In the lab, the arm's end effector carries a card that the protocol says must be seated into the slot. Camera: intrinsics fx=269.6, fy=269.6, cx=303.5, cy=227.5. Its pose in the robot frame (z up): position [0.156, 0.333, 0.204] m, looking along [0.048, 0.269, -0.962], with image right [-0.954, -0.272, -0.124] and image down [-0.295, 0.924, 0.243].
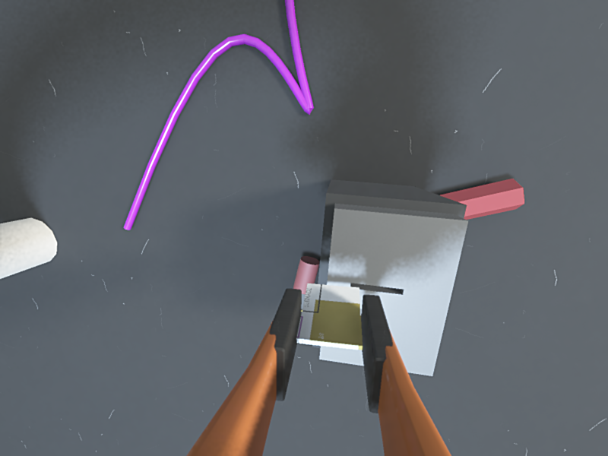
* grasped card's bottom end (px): (333, 286)
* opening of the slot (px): (376, 288)
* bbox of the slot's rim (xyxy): [350, 282, 404, 294]
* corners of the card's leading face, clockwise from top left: (307, 283), (359, 287), (358, 290), (307, 286)
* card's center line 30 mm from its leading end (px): (329, 340)
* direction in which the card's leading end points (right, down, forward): [0.14, -0.47, 0.87]
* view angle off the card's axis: 40 degrees
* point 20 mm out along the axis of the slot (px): (383, 311)
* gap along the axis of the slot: 4 mm
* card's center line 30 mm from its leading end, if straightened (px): (331, 324)
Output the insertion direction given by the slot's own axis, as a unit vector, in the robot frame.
[0.00, 0.00, -1.00]
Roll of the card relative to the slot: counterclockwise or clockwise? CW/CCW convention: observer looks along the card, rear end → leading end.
counterclockwise
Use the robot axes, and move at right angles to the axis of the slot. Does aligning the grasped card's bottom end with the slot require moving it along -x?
yes
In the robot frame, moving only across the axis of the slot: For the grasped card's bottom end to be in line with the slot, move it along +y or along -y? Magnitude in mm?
-y, 4 mm
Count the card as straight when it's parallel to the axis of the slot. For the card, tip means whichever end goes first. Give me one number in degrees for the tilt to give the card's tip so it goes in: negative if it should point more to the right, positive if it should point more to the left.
+3°
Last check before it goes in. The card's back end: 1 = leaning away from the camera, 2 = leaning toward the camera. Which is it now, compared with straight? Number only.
1
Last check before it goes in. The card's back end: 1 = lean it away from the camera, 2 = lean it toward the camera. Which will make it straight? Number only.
2
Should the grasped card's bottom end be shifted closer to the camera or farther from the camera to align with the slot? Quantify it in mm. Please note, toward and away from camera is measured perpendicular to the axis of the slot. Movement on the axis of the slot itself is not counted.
farther, 5 mm
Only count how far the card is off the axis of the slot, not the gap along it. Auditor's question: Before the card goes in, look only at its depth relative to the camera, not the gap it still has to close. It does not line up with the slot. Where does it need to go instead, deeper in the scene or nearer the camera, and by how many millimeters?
Deeper in the scene, 5 mm
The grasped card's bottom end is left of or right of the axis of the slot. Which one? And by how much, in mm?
left, 20 mm
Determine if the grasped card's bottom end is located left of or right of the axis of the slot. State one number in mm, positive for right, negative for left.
-20
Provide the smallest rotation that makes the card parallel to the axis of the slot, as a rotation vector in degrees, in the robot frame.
[14, 3, 0]
